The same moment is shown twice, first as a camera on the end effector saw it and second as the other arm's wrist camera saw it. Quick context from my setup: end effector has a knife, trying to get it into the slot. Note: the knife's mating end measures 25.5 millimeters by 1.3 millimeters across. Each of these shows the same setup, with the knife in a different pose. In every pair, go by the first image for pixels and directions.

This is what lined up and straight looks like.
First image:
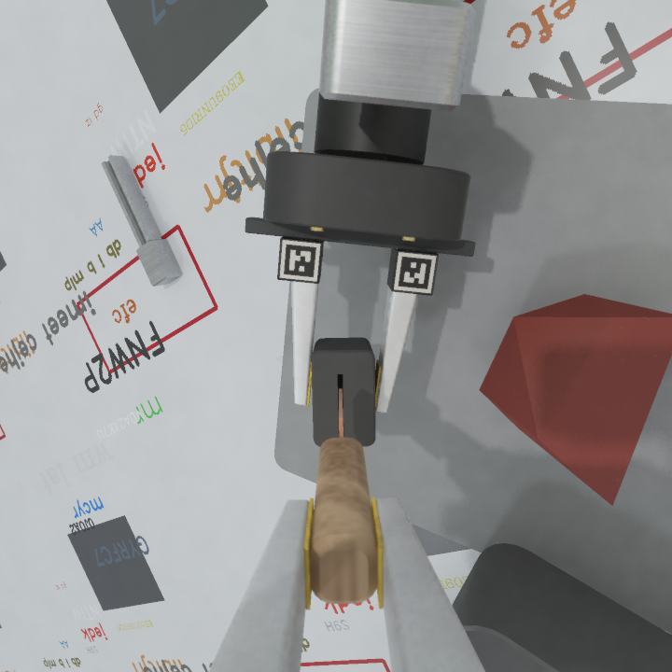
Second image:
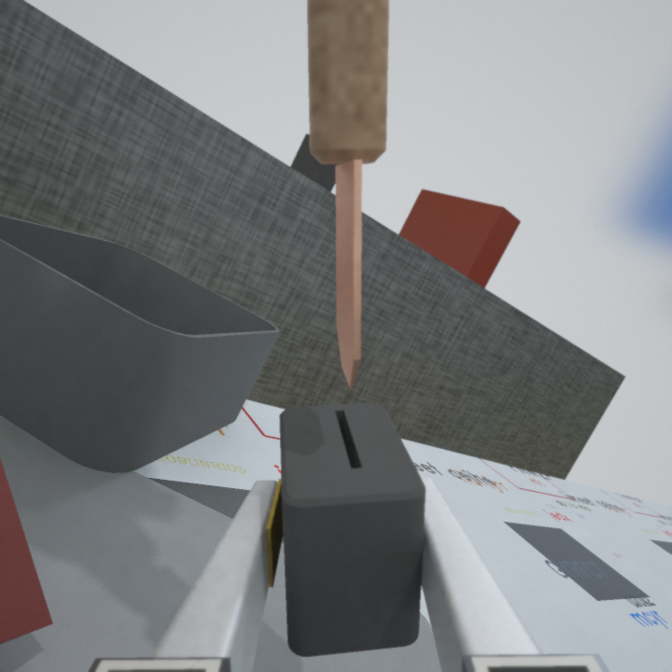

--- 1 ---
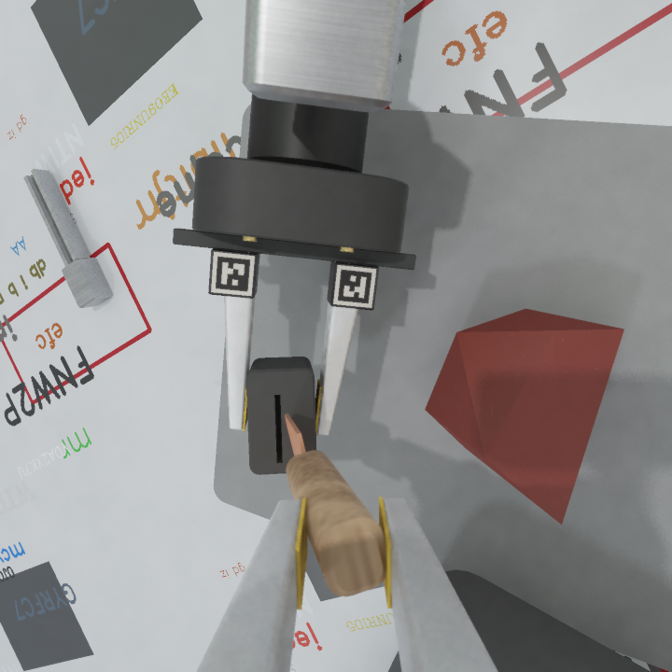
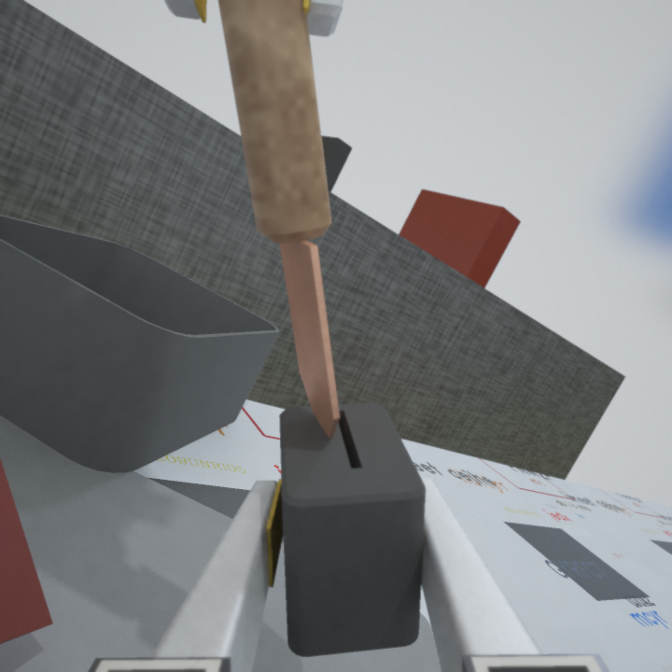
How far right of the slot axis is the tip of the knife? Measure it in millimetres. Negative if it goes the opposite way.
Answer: 5.0

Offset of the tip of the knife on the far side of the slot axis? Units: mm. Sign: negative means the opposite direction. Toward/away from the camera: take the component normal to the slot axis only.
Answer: 5.0

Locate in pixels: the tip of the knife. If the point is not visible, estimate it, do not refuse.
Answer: (291, 442)

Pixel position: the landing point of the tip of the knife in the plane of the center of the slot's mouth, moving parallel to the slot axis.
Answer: (291, 442)

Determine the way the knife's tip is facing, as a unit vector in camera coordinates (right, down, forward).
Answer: [-0.21, -0.03, 0.98]

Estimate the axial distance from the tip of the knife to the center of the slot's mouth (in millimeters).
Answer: 0.4

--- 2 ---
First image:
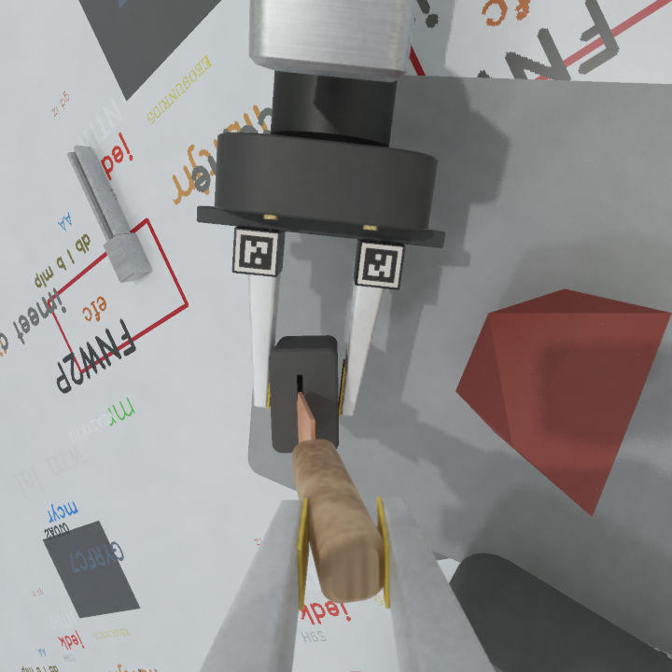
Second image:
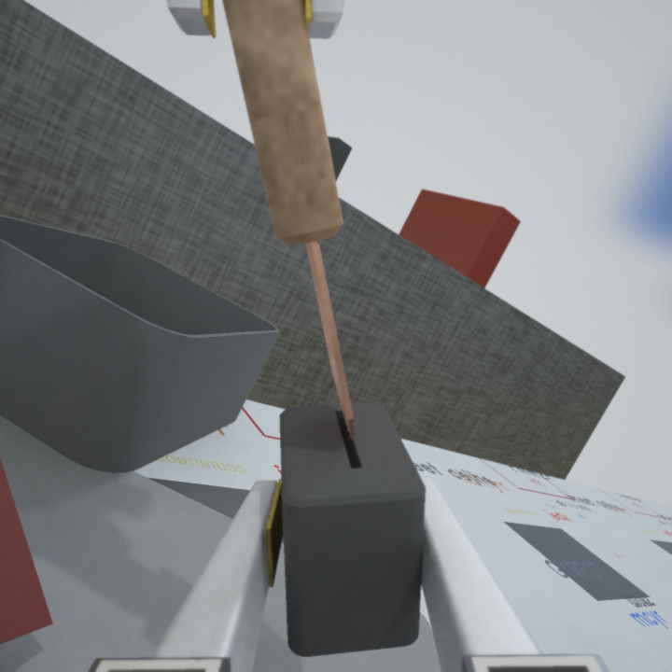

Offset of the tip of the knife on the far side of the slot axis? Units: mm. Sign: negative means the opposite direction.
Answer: 4.3

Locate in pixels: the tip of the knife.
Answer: (298, 419)

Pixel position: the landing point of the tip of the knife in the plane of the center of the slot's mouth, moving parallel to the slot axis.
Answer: (298, 419)

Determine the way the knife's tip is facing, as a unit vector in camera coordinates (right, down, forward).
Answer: [-0.18, -0.14, 0.97]

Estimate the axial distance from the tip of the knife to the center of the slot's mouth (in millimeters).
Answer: 0.3

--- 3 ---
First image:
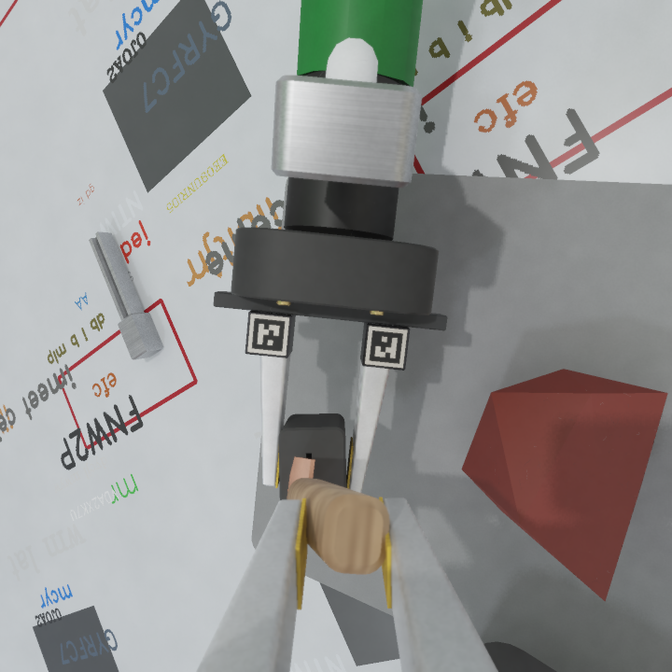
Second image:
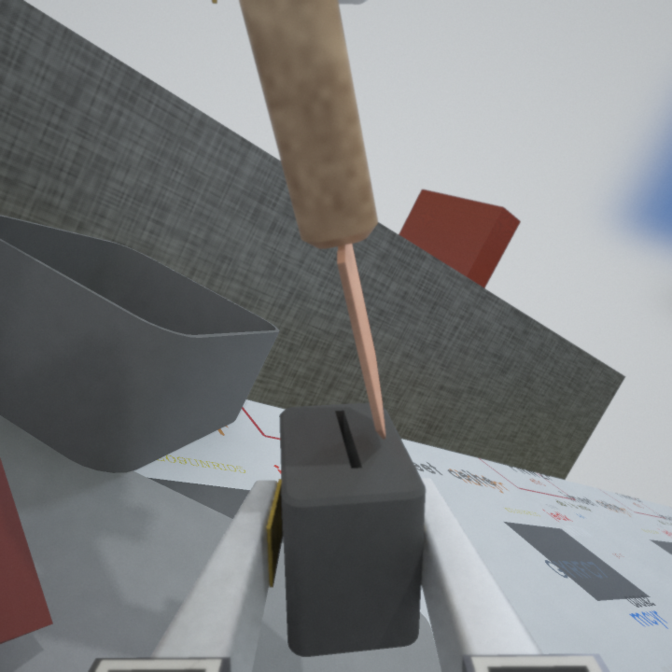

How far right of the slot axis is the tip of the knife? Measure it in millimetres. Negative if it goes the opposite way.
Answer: -7.3

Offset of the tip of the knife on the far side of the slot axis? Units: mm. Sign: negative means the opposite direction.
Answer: 2.2

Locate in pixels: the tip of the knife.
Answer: (288, 491)

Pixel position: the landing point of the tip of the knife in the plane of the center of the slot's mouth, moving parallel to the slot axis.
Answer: (289, 488)

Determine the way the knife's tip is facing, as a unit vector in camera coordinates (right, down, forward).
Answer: [-0.22, 0.20, 0.95]

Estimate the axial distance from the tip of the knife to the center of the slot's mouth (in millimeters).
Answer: 3.3
